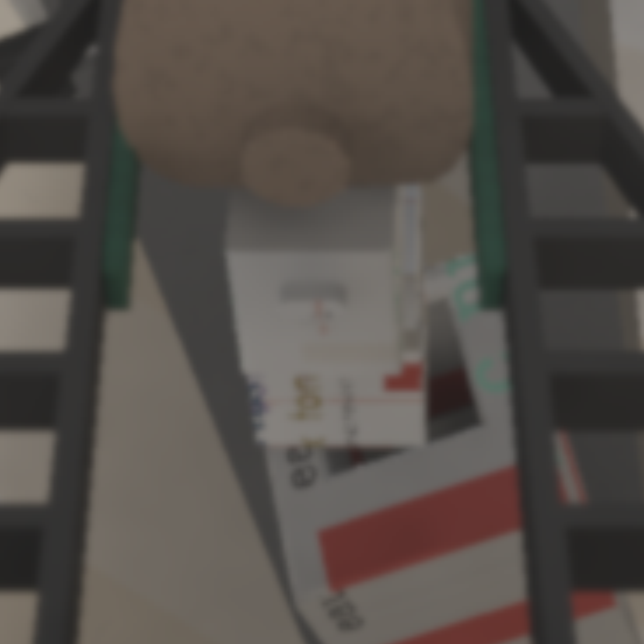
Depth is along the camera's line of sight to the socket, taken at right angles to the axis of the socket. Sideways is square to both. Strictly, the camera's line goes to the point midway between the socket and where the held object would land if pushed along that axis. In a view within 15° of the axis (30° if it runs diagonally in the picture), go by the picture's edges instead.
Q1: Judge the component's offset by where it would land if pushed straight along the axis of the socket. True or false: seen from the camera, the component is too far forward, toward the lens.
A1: True
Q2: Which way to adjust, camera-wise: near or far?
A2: Far.
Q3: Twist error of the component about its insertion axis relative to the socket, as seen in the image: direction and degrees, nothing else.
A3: clockwise 12°
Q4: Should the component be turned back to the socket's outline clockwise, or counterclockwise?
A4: counterclockwise
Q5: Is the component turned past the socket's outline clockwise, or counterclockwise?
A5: clockwise
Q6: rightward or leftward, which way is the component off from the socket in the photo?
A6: leftward
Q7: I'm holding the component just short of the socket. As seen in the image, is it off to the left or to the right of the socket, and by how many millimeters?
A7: To the left, 3.8 mm
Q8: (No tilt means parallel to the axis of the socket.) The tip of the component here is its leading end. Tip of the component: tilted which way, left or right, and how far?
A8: 16° to the left
